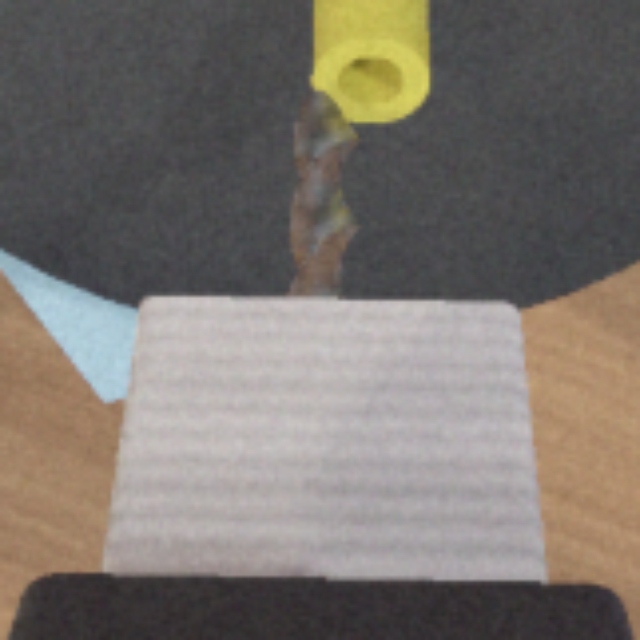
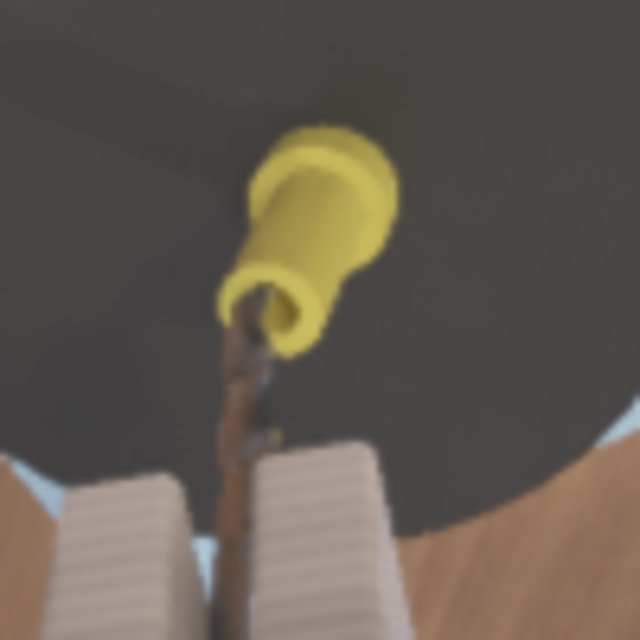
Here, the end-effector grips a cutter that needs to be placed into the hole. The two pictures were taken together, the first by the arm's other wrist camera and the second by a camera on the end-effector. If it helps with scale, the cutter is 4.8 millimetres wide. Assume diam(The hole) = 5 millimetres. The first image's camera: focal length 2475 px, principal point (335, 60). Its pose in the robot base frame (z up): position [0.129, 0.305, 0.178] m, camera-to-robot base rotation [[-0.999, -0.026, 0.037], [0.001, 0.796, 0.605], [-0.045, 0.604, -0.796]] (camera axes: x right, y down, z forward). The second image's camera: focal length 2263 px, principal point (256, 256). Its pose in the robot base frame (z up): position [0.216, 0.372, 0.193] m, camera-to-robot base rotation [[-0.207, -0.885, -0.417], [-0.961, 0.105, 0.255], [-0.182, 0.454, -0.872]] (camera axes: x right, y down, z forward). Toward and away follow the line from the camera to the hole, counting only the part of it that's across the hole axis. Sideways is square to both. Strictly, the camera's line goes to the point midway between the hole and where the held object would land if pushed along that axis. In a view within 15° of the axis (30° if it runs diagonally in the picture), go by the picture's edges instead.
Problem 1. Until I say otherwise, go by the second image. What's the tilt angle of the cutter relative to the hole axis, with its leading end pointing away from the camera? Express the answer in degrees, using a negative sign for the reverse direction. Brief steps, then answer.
Leading end at (252, 299)
30 mm back along its center line: (248, 506)
If it were straight, that would be at (145, 516)
The difference has a component of 45.7 px closer to the camera
At about 11.1 px/mm, that's 45.7 / 11.1 = 4.1 mm
Its rear end leans asin(4.1 / 30) = 8° that way, so its leading end points farther from the camera
Final answer: 8

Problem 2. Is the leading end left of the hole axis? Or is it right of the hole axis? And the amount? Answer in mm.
Left, 1.7 mm

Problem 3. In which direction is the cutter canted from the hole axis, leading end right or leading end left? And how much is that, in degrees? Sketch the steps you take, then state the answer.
Leading end at (252, 299)
30 mm back along its center line: (248, 506)
If it were straight, that would be at (145, 516)
The difference has a component of 87.8 px right
At about 14.37 px/mm, that's 87.8 / 14.37 = 6.1 mm
Its rear end leans asin(6.1 / 30) = 12° that way, so its leading end points left
Final answer: Left, 12°

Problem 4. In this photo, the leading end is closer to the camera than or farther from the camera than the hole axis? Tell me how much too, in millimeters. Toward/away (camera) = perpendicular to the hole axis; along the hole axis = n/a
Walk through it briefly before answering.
The second image: leading end at (252, 299), hole at (271, 310)
The first image: leading end at (327, 113), hole at (371, 81)
Let g be the gap along the axis, d the offset away from the second image's camera, and s the offset to the right in the second image
s ≈ -1.7 mm
In the second image it looks -0.2 mm out along the axis: 0.57 g + 0.82 d + 0.01 s = -0.2
In the first image it looks -3.3 mm across the axis (right is positive): 0.82 d + 0.57 s = -3.3
Solving: g = 3.8 mm, d = -2.8 mm
Final answer: Closer, 2.8 mm
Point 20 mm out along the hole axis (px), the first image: (371, 273)
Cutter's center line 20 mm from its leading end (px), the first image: (323, 255)
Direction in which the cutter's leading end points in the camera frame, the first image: [0.01, -0.46, 0.89]
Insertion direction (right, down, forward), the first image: [0.01, -0.66, 0.75]
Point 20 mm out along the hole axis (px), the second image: (206, 445)
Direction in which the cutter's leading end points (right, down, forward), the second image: [0.01, -0.46, 0.89]
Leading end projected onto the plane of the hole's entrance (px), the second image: (264, 276)
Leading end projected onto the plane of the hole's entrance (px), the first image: (327, 79)

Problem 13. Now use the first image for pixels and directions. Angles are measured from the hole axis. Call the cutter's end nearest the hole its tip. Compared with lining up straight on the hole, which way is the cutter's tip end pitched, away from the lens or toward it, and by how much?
Away from the lens, 14°

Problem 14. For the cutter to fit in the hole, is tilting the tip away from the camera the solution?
No
